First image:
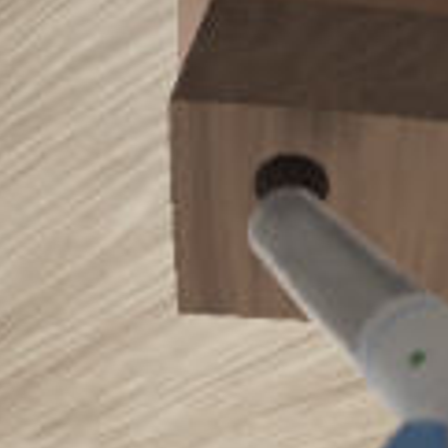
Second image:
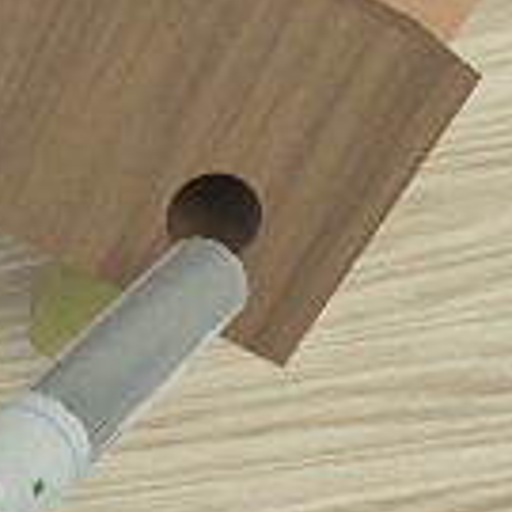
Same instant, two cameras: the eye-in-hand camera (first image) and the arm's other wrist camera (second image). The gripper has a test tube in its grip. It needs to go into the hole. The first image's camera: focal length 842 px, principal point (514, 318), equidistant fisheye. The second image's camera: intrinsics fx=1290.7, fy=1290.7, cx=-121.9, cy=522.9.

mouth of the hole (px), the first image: (291, 185)
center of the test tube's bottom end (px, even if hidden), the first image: (285, 224)
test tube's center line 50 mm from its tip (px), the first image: (411, 348)
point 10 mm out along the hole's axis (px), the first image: (287, 217)
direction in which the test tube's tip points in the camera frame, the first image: [-0.53, -0.40, 0.75]
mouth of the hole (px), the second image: (213, 218)
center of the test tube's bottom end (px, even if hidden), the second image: (206, 278)
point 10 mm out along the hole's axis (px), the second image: (217, 238)
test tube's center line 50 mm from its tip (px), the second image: (38, 443)
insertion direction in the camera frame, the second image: [0.15, -0.50, 0.85]
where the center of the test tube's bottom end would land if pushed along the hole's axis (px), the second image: (200, 241)
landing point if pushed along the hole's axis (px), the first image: (292, 167)
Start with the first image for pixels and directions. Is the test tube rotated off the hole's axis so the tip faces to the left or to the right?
left
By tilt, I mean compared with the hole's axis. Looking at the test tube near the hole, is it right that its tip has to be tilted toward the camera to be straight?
Yes
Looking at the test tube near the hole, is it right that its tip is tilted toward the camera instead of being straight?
No
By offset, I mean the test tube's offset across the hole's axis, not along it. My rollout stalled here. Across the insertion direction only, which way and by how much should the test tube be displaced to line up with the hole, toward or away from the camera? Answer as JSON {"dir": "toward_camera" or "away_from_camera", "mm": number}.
{"dir": "away_from_camera", "mm": 4.2}
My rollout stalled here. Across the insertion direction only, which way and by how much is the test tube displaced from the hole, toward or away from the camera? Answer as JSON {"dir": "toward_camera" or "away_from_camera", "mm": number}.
{"dir": "toward_camera", "mm": 4.2}
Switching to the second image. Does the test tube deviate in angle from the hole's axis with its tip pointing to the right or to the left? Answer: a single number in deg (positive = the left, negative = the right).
-28.8
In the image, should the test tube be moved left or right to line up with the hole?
Right
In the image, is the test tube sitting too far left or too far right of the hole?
Left
